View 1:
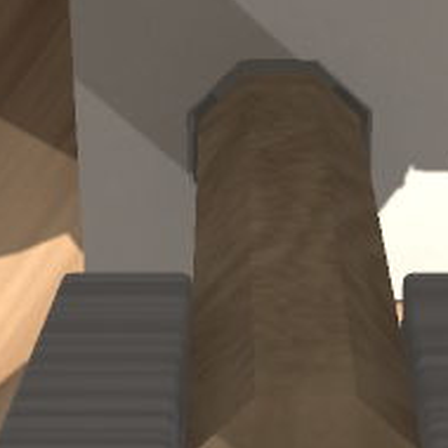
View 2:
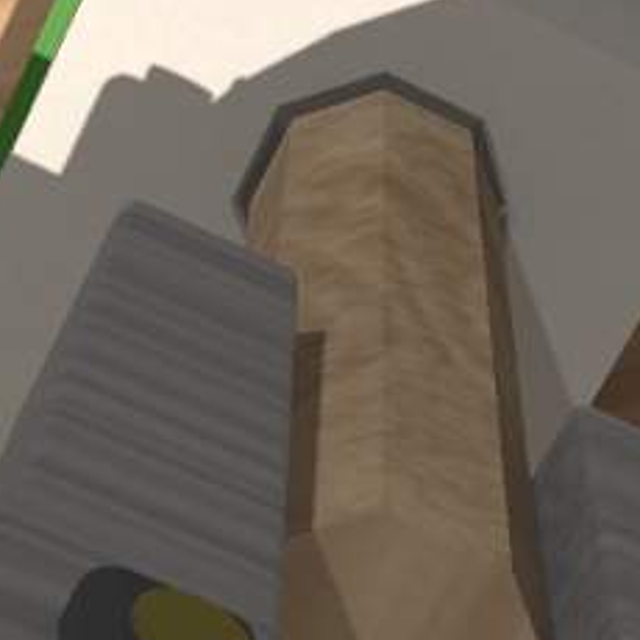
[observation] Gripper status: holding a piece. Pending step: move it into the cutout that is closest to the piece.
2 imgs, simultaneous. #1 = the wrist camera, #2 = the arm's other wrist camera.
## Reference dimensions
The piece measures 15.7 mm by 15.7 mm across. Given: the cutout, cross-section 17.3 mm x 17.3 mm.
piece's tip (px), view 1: [279, 149]
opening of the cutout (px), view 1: [279, 147]
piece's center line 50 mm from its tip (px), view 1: [297, 393]
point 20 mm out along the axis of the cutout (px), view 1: [286, 228]
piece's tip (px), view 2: [375, 210]
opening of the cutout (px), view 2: [374, 211]
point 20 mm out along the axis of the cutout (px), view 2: [371, 318]
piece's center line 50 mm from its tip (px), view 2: [370, 534]
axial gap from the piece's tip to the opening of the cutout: 0.2 mm
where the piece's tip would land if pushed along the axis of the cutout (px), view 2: [375, 209]
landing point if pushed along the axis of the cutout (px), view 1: [279, 149]
